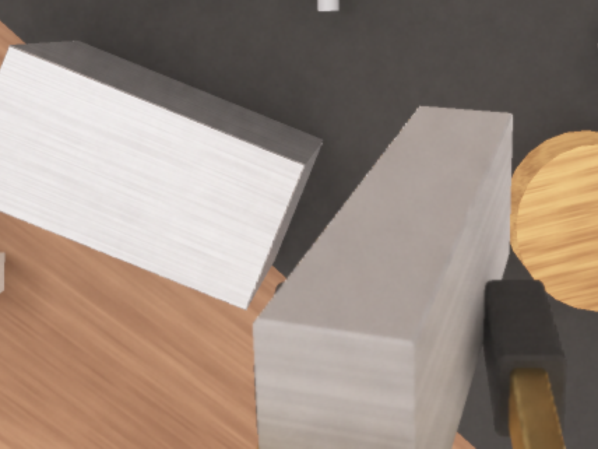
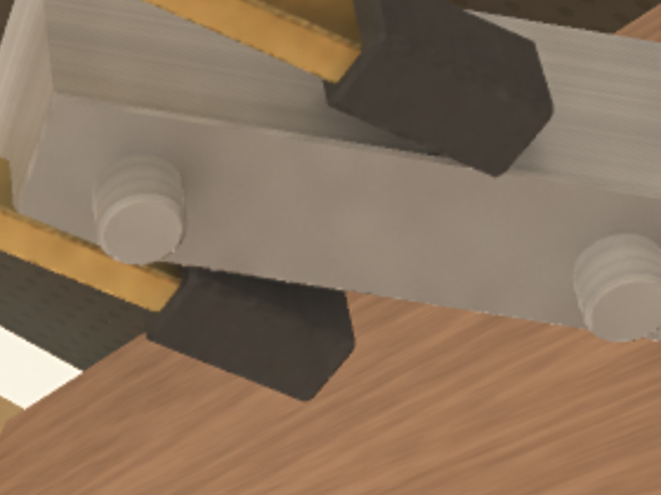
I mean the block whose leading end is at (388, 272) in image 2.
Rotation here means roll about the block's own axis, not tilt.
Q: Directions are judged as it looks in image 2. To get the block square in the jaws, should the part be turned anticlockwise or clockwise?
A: clockwise

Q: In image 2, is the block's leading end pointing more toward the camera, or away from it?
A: toward

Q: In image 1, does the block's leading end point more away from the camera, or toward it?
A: away
